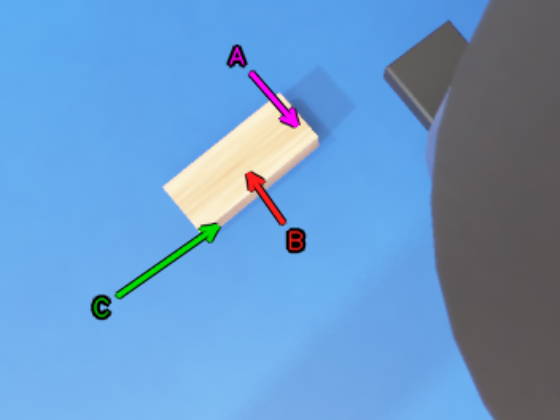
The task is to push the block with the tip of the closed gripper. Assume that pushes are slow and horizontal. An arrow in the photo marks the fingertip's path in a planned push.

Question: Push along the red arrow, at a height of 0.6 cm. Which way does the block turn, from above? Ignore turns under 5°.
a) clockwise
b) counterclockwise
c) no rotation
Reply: c
